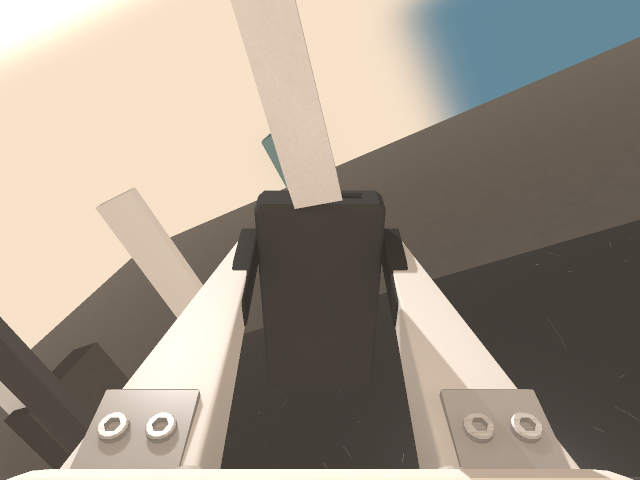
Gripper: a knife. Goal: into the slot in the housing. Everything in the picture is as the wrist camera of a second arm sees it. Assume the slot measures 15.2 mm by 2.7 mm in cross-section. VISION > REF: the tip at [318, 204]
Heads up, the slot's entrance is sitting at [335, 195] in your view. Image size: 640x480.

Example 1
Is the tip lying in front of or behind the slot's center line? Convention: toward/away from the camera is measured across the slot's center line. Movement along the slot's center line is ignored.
in front
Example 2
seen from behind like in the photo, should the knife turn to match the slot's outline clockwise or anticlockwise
anticlockwise
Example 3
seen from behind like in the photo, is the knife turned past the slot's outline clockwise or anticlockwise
clockwise
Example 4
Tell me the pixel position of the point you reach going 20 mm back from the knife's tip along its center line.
[299, 133]
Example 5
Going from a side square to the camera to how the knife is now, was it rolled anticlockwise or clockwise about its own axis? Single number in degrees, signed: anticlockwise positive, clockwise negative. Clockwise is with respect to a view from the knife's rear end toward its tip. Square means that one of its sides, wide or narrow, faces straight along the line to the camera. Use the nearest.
-12
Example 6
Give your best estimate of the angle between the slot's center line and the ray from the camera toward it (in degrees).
66
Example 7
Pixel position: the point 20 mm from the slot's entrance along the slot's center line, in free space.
[336, 127]
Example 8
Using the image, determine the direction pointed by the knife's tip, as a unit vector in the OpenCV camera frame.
[0.24, 0.84, 0.49]
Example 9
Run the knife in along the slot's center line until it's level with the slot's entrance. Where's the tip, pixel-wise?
[318, 210]
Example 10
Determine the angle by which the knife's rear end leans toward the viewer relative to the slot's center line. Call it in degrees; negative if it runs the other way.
1
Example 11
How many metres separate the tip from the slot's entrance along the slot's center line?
0.002 m
